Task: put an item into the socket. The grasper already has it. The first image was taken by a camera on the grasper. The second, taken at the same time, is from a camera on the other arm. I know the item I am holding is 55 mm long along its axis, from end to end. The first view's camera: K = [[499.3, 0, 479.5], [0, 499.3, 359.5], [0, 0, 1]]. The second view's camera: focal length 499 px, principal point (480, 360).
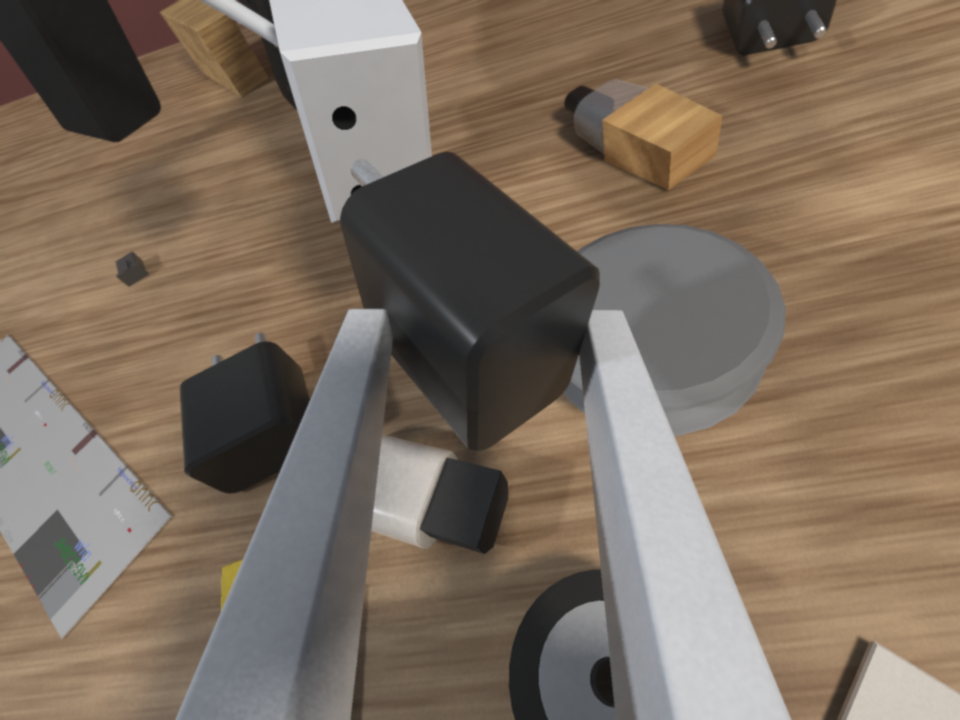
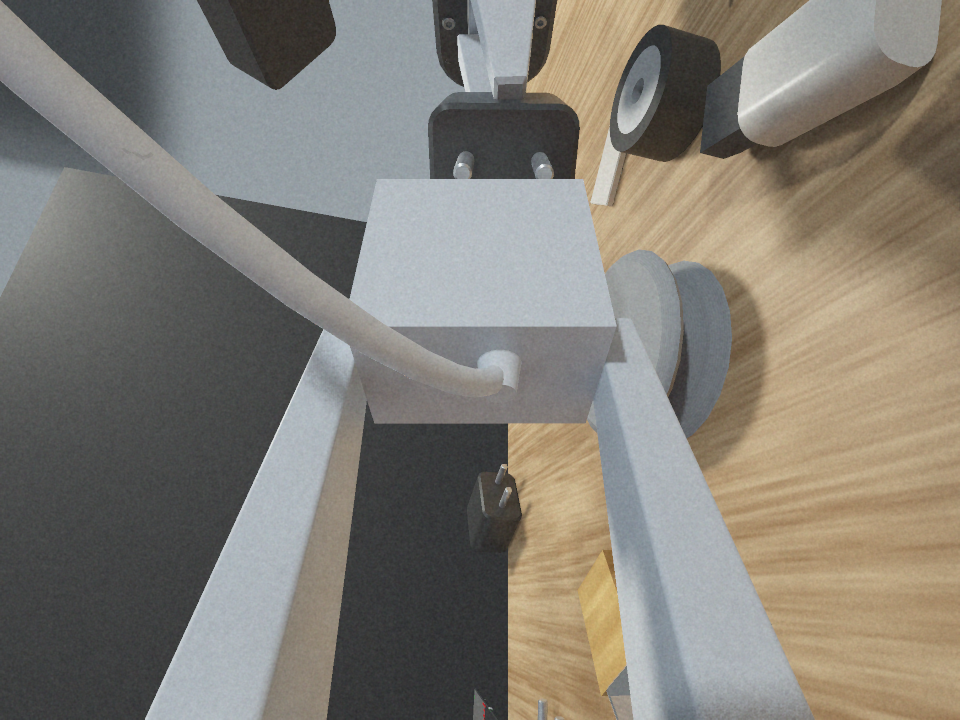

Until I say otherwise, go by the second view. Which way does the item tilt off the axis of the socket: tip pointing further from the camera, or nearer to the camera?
Nearer
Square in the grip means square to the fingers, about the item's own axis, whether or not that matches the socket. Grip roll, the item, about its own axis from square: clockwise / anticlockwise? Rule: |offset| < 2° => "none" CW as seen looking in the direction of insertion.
none
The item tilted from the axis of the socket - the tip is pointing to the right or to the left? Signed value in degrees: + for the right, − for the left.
0
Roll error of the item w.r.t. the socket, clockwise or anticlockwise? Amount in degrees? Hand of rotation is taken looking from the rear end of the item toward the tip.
0°
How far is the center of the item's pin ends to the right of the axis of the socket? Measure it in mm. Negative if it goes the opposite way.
2.3
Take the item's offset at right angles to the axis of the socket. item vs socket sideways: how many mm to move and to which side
2.3 mm, left
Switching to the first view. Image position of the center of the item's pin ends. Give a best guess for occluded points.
(367, 206)
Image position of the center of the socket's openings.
(353, 158)
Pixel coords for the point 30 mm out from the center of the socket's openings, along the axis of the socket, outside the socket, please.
(379, 241)
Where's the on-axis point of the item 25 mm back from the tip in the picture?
(432, 272)
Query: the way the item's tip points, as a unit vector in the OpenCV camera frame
[-0.61, -0.66, 0.44]
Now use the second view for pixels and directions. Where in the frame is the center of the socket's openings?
(494, 213)
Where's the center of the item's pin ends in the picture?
(503, 173)
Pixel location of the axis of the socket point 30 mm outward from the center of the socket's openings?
(492, 140)
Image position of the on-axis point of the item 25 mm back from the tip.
(502, 154)
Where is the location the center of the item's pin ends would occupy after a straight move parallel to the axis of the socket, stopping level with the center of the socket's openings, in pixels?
(505, 213)
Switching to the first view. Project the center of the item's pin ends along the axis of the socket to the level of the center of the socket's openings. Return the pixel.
(355, 167)
